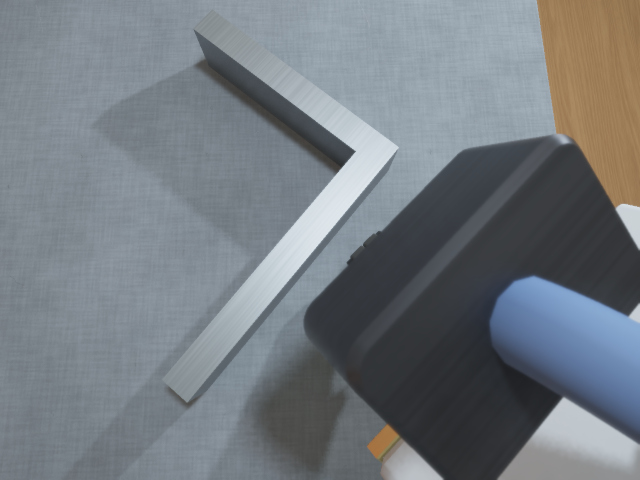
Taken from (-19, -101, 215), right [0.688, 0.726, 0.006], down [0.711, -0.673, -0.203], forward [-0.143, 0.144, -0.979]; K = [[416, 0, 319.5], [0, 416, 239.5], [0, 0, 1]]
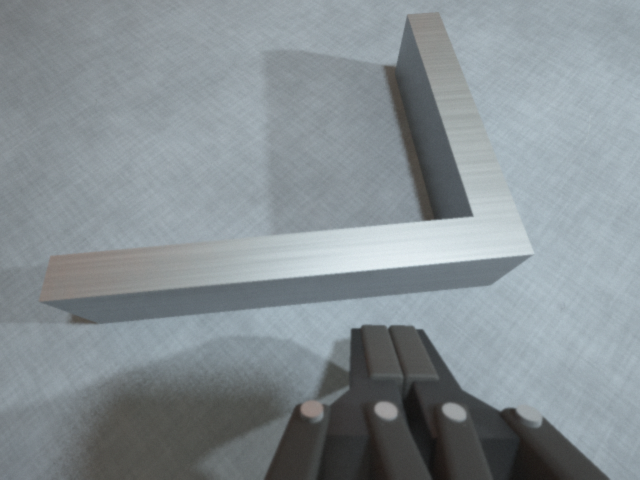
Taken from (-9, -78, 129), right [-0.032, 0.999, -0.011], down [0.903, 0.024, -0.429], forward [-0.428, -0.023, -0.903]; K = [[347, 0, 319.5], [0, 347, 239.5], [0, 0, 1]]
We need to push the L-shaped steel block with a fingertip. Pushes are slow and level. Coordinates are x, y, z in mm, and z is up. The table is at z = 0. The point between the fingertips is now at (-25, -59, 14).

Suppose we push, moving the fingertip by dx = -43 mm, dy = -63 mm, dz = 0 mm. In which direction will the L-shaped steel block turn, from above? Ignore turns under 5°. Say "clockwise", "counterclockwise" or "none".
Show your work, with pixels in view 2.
The push goes from (385, 352) to (210, 228).
In view 2, it goes mostly left.
The center of mass is at (362, 204).
The push's line passes below the center of mass.
Pushing left, below the center of mass, turns it clockwise.
Answer: clockwise

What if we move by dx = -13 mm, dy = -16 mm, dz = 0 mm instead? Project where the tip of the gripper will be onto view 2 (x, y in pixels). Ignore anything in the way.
(335, 309)

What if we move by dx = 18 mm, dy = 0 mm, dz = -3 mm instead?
(385, 417)

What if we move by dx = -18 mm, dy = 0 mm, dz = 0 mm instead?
(383, 297)
